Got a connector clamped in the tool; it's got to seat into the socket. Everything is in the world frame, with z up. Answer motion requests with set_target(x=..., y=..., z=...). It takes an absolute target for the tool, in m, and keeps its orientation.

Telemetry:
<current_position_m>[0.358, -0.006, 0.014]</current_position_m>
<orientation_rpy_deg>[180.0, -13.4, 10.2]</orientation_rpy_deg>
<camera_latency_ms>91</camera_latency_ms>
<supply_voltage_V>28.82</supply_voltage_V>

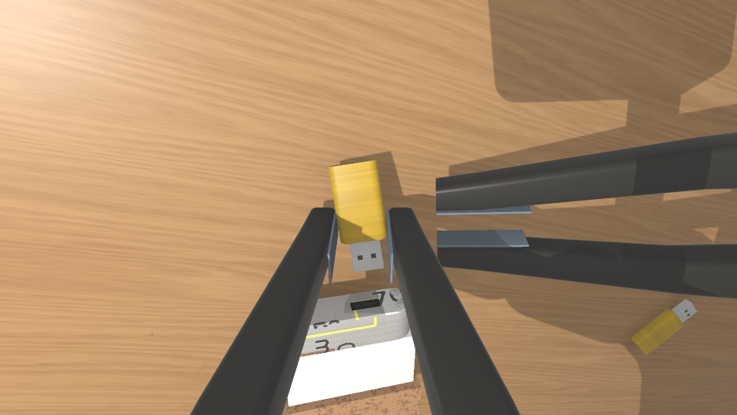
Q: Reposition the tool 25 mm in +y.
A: set_target(x=0.358, y=0.019, z=0.014)
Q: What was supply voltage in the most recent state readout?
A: 28.82 V
